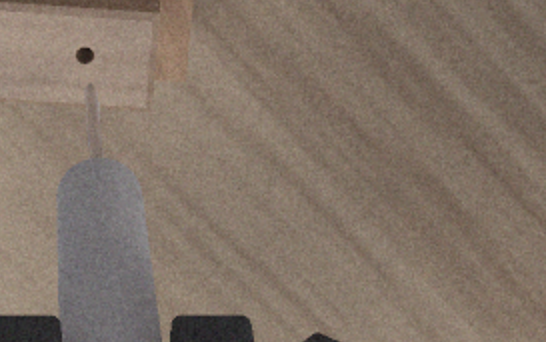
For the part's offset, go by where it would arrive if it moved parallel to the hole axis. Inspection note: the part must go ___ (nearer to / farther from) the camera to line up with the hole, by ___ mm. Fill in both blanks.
Nearer to, 1.7 mm
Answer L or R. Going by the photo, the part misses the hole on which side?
R
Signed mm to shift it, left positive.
1.0 mm
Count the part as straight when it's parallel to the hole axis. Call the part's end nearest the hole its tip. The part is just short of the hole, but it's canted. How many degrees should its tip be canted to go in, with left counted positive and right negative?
-2°
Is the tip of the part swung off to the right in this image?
No.
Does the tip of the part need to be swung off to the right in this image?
Yes.
